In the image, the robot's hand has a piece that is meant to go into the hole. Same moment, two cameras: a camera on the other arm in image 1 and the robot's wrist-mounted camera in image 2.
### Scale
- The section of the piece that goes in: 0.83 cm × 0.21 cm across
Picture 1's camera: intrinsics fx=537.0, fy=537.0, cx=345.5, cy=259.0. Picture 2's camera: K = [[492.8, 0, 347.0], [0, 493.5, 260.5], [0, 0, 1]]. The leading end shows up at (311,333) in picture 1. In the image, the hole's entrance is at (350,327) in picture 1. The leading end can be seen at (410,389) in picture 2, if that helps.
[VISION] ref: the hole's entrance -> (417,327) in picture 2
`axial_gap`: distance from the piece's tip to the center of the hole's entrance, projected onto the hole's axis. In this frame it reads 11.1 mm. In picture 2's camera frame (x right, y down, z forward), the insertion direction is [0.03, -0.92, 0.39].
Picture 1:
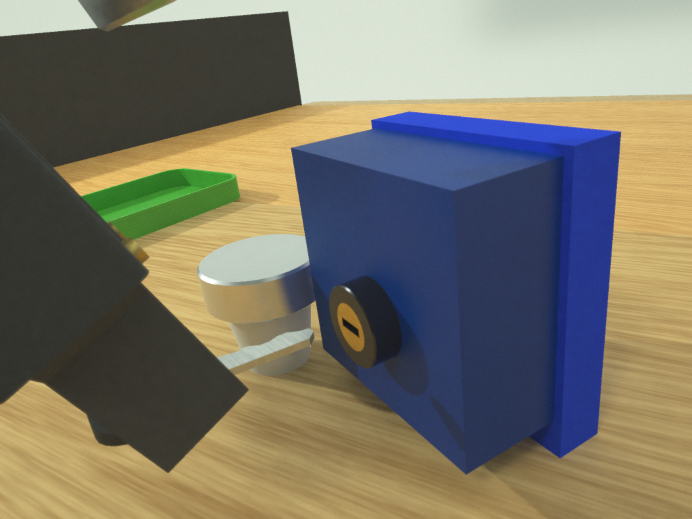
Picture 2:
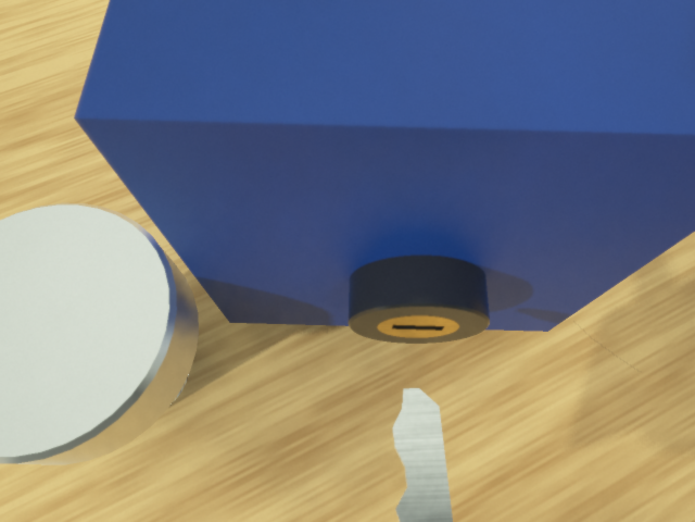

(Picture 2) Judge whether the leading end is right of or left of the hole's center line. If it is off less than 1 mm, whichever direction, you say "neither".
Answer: Left
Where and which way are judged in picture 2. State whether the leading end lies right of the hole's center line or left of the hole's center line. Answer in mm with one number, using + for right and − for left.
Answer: -1.5
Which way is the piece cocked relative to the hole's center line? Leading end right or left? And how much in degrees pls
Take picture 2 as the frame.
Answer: 4 degrees left
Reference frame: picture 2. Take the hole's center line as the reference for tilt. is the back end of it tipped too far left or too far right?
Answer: right
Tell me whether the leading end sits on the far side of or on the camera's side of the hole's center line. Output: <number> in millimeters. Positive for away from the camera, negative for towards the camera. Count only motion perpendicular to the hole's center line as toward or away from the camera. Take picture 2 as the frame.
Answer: -2.1
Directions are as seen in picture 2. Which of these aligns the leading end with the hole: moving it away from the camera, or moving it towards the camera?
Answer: Away
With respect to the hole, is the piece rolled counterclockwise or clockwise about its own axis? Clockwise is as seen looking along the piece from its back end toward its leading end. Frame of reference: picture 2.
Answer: Counterclockwise
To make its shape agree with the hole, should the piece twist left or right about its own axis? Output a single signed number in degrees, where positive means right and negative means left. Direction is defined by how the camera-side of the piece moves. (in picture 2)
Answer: +3
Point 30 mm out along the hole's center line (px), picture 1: (250,368)
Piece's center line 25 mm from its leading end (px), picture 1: (225,365)
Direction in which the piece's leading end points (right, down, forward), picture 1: [0.82, -0.26, 0.50]
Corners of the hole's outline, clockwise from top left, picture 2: (393,324), (444,325), (441,330), (391,328)
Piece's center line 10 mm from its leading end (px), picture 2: (417,454)
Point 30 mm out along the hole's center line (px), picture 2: (423,518)
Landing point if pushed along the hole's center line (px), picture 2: (409,324)
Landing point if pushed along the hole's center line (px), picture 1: (346,319)
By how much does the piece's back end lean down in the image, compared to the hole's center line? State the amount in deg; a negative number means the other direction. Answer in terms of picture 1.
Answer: -1
